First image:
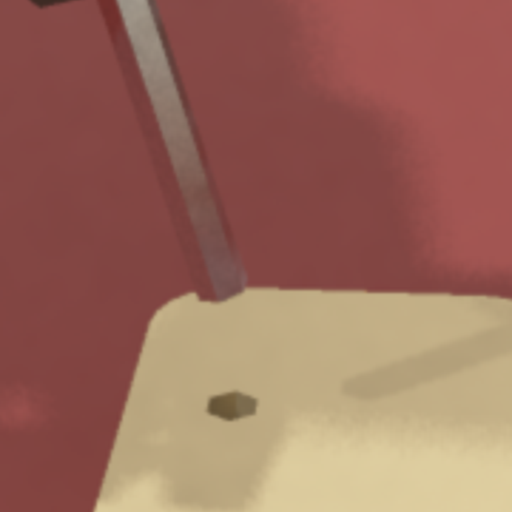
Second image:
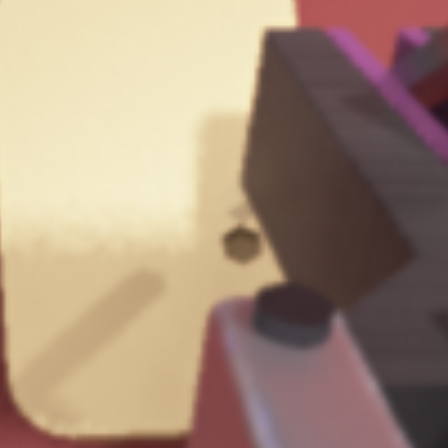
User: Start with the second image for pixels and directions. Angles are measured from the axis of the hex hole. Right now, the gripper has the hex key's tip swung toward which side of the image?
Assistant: Left
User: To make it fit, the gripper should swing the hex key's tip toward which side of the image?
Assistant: Right
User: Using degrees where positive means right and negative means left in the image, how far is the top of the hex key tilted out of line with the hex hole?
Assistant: 16°
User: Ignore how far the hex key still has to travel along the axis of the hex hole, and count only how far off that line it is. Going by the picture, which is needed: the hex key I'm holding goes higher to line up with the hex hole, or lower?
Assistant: lower
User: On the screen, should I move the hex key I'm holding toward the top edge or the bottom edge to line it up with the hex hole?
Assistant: bottom
